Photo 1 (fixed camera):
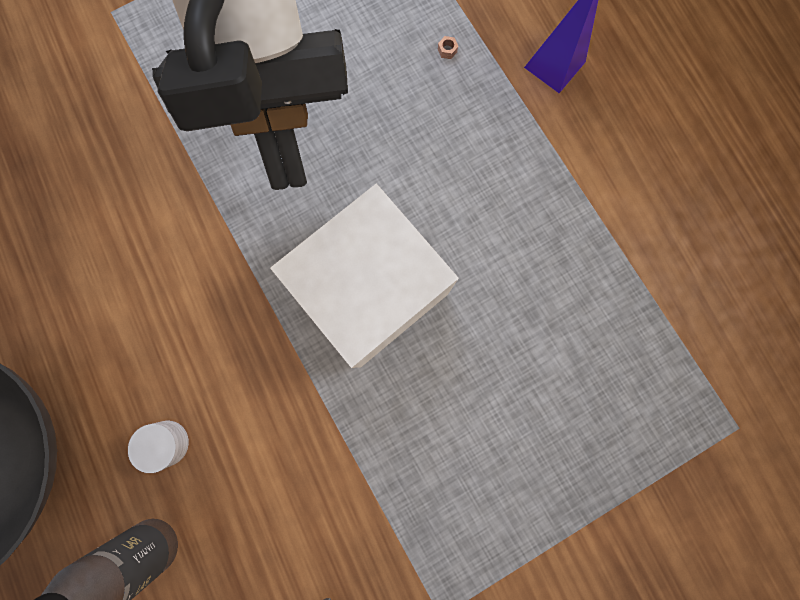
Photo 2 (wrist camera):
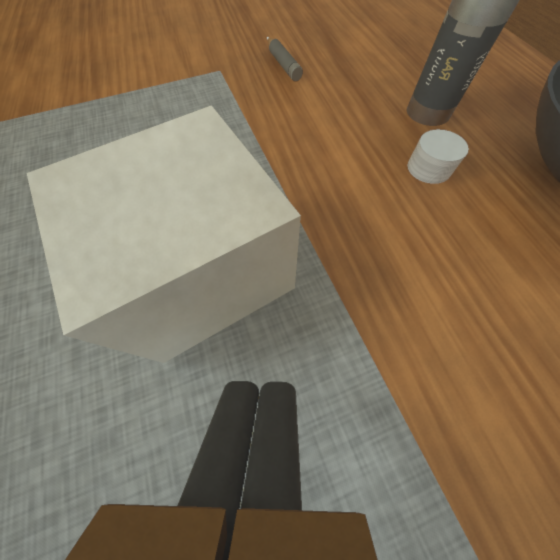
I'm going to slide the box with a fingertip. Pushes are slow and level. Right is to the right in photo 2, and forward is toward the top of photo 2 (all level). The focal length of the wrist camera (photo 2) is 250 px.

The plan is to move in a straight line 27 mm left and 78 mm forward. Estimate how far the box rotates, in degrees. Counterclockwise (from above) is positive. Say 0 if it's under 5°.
10

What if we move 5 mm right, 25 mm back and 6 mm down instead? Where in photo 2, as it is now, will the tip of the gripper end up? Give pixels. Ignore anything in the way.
(273, 467)

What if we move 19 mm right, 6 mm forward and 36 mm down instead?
(302, 379)

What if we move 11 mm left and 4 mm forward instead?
(233, 378)

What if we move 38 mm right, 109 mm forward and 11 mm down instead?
(330, 194)

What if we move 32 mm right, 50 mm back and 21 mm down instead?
(347, 538)

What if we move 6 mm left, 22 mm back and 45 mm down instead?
(255, 439)

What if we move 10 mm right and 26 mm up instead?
(284, 388)

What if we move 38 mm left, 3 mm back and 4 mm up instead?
(156, 399)
